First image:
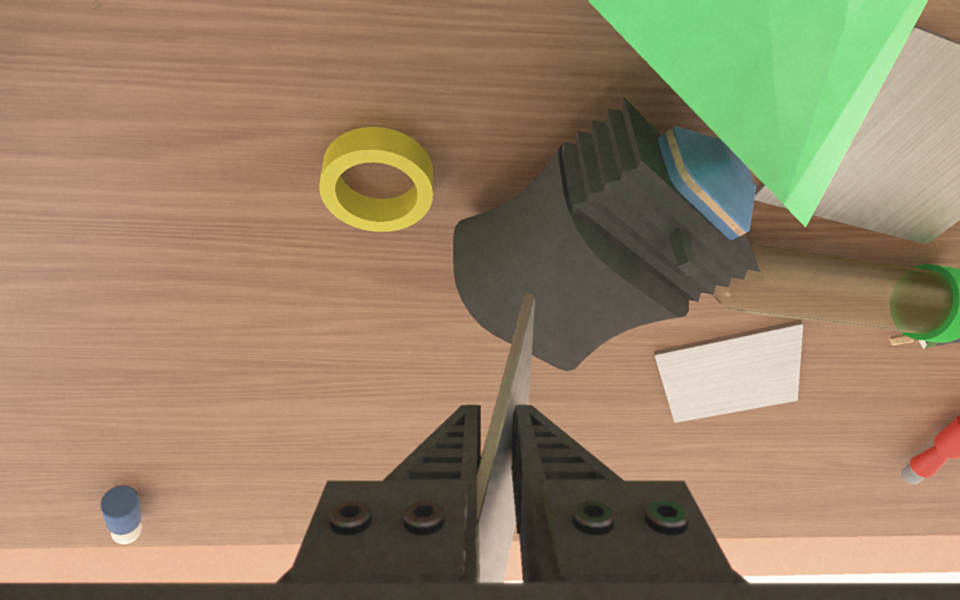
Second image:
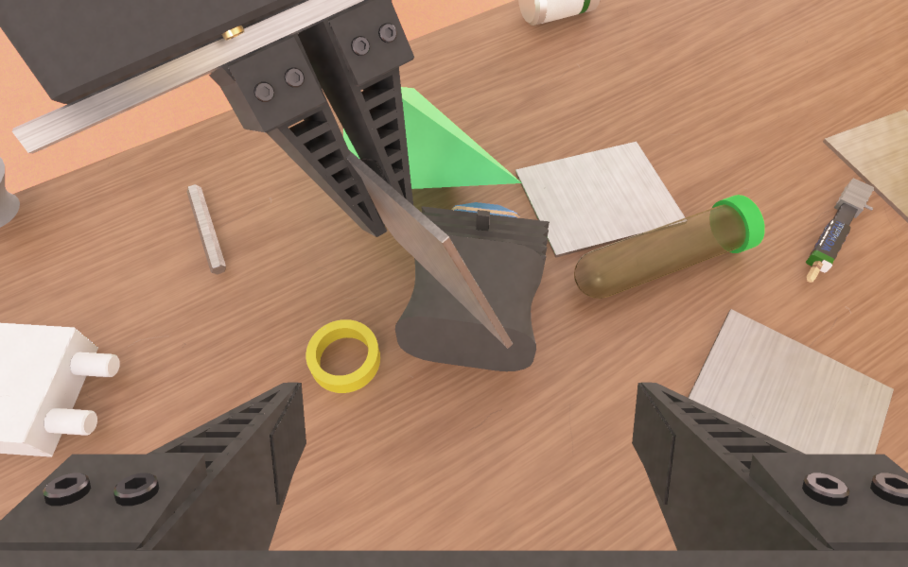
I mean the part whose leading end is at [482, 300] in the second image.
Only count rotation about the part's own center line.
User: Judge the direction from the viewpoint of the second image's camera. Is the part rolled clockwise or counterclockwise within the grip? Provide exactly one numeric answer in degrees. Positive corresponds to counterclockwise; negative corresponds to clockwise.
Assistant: 12.6

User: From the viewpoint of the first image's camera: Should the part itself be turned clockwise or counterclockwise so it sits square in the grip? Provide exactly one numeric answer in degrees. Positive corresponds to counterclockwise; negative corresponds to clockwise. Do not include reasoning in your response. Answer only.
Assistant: 12.6

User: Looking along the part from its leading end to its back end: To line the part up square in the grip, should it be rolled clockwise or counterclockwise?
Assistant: clockwise

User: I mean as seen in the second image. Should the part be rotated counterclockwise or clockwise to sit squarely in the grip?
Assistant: clockwise
